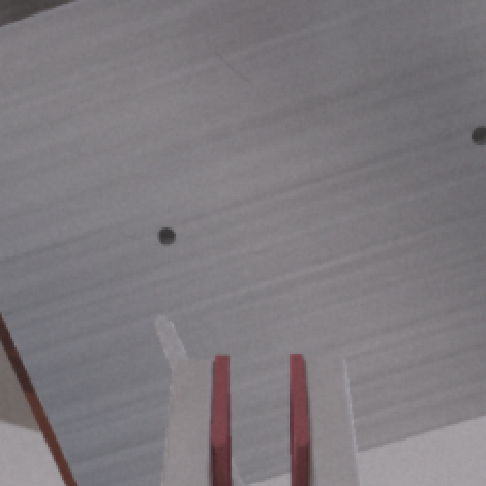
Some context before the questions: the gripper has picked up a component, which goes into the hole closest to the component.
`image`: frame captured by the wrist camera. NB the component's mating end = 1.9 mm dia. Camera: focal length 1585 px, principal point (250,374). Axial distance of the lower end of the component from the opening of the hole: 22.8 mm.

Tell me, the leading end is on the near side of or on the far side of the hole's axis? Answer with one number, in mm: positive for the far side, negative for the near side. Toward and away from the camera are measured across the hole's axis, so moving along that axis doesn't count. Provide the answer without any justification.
0.4
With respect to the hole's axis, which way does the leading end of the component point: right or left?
Left
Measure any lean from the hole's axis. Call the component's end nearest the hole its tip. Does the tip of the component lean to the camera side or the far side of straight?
It leans to the far side, by 5°.
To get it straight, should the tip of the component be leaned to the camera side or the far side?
Lean it 5° to the camera side.
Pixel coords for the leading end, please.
(159,315)
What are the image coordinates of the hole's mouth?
(166,236)
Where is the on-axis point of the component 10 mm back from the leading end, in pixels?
(173,348)
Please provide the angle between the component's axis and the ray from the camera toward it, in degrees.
22
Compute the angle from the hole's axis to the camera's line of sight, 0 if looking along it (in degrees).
21
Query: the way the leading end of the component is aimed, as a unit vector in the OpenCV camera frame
[-0.20, -0.38, 0.90]
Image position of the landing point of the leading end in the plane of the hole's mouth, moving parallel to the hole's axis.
(168,240)
